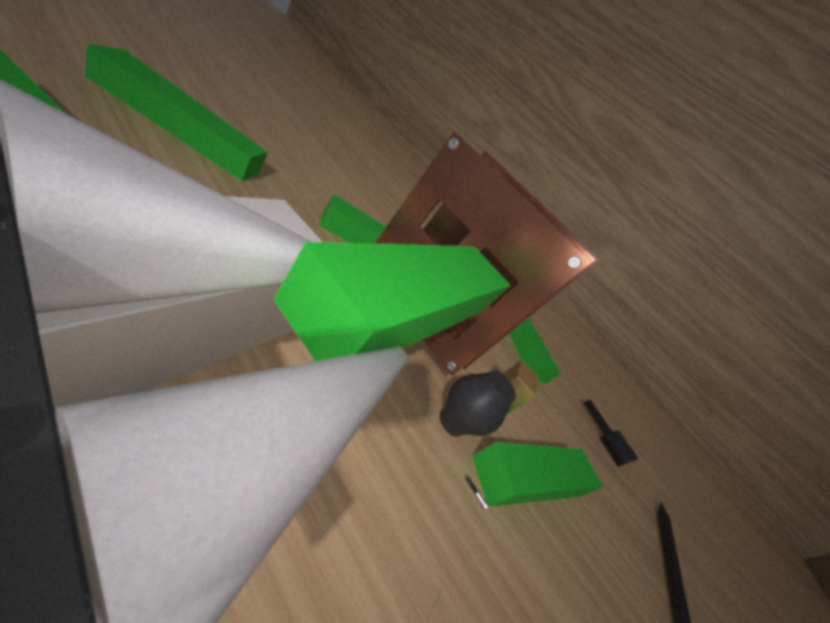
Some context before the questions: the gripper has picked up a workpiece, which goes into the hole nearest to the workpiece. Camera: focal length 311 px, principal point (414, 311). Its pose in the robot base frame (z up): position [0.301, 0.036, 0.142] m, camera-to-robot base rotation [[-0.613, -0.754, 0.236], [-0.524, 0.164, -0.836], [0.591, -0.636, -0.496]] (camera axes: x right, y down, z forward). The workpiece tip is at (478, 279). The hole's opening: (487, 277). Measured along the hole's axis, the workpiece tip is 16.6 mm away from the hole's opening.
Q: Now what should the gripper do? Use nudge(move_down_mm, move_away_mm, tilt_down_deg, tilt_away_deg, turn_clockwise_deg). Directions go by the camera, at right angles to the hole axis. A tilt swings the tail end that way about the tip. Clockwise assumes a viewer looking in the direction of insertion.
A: nudge(0.0, 0.0, 0, 0, 0)

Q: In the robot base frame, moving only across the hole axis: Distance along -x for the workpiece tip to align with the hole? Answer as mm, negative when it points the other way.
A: 0

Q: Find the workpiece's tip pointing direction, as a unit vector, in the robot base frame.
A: [0.00, -1.00, 0.00]

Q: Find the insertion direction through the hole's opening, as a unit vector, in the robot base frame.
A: [0.00, -1.00, 0.00]

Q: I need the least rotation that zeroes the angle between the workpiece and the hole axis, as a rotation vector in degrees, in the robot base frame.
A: [0, 0, 0]

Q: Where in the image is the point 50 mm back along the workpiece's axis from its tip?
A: (437, 288)

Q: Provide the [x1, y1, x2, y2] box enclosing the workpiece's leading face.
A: [449, 246, 510, 311]

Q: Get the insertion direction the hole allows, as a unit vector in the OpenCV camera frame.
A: [0.52, -0.16, 0.84]

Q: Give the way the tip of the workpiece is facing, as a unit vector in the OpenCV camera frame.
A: [0.53, -0.16, 0.83]

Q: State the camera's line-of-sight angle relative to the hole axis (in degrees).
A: 19°

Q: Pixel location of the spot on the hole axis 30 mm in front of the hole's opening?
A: (469, 281)

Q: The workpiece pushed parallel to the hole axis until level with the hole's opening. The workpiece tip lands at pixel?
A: (487, 277)
